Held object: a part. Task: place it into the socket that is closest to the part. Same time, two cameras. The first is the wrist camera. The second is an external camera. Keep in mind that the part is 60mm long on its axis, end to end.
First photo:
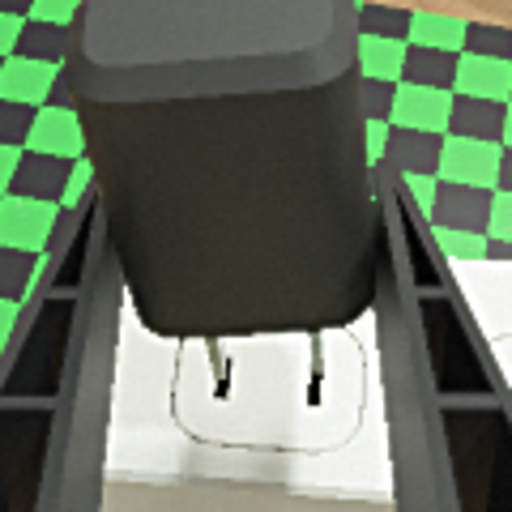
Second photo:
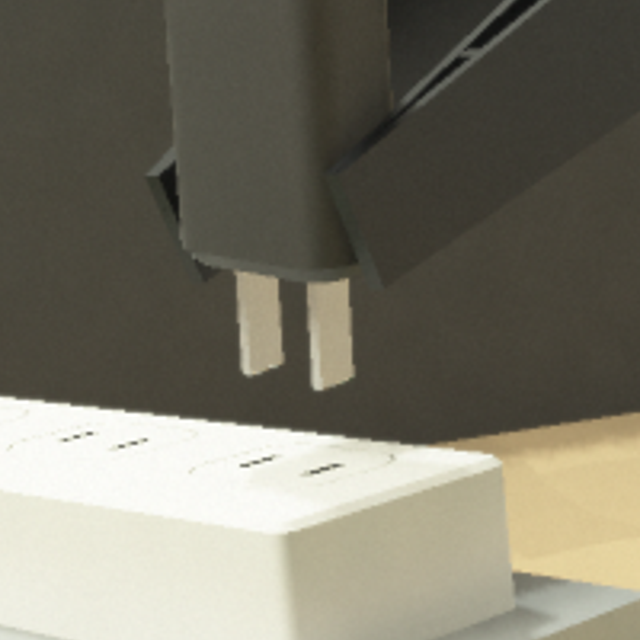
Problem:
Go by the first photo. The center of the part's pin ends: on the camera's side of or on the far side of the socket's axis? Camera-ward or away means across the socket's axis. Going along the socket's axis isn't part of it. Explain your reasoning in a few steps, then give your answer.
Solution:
The first photo: leading end at (269, 357), socket at (269, 381)
The second photo: leading end at (297, 377), socket at (291, 465)
Let g be the gap along the axis, d the offset away from the first photo's camera, and s the offset to the right in the first photo
s ≈ -0.1 mm
In the first photo it looks 3.1 mm out along the axis: 0.49 g + 0.87 d = 3.1
In the second photo it looks 11.5 mm out along the axis: 0.98 g - 0.14 d + 0.15 s = 11.5
Solving: g = 11.3 mm, d = -2.8 mm
=> camera's side
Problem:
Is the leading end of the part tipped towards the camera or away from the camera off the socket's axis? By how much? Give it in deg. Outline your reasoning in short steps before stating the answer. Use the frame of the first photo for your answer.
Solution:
Leading end at (269, 357)
50 mm back along its center line: (220, 82)
If it were straight, that would be at (275, 102)
The difference has a component of 20.6 px away from the camera
At about 7.49 px/mm, that's 20.6 / 7.49 = 2.8 mm
Its top leans asin(2.8 / 50) = 3° that way, so its leading end points towards the camera
=> 3° towards
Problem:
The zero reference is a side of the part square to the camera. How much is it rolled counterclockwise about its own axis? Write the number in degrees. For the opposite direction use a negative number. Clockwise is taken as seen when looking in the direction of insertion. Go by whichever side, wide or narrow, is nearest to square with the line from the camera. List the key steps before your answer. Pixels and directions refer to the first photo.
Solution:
Across its leading end, its midline runs from (214, 360) to (324, 353)
Square to the camera, that would run from (215, 367) to (323, 347)
So it's rolled about 8° clockwise
=> -8
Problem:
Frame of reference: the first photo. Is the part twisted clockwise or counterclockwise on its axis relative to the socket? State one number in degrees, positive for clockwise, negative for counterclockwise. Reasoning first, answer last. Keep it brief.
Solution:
Across its leading end, its midline runs from (214, 360) to (324, 353)
Matched to the socket, that would run from (215, 356) to (324, 358)
So it's rolled about 5° counterclockwise
=> -5
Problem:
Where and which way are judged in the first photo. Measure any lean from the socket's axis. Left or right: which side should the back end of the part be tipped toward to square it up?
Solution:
Right
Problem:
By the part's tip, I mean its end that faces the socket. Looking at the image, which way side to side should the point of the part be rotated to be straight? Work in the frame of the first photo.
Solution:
Left
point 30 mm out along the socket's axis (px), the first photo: (272, 257)
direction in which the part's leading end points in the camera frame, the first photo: [0.11, 0.63, 0.77]
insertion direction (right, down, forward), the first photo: [0.00, 0.59, 0.81]
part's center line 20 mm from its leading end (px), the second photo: (288, 231)
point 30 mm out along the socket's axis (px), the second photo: (268, 242)
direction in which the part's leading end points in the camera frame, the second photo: [0.04, 0.97, 0.25]
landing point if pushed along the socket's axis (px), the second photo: (306, 460)
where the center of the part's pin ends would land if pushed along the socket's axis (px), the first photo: (268, 399)
